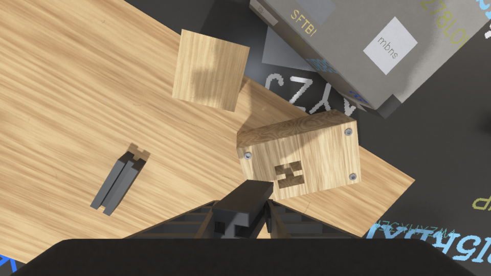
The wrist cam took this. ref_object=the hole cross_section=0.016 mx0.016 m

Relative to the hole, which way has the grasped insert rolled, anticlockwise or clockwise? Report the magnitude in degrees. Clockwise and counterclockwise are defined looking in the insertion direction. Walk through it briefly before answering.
Across its tip, its midline runs from x=247, y=192 to x=273, y=195
Matched to the hole, that would run from x=247, y=195 to x=273, y=192
So it's rolled about 12° clockwise
So: 12° clockwise
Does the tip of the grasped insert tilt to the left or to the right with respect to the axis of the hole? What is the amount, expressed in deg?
15° right
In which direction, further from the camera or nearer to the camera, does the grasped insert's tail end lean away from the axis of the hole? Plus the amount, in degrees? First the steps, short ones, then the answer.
Tip at x=260, y=193
30 mm back along its center line: x=242, y=214
If it were straight, that would be at x=266, y=232
The difference has a component of 19.3 px nearer to the camera
At about 1.9 px/mm, that's 19.3 / 1.9 = 10.2 mm
Its tail end leans asin(10.2 / 30) = 20° that way, so its tip points further from the camera
So: 20° nearer
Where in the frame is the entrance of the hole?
x=289, y=175
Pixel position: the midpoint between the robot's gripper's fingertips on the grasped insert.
x=243, y=206
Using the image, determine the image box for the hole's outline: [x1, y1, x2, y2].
[274, 161, 304, 188]
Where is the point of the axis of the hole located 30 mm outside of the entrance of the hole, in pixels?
x=302, y=204
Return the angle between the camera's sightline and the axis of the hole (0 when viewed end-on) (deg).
31
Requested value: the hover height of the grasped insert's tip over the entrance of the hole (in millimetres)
13.5
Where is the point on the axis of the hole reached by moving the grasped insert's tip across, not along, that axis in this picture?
x=294, y=186
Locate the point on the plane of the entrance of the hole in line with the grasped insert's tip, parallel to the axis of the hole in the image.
x=258, y=181
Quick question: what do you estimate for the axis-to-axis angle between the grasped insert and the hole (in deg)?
25
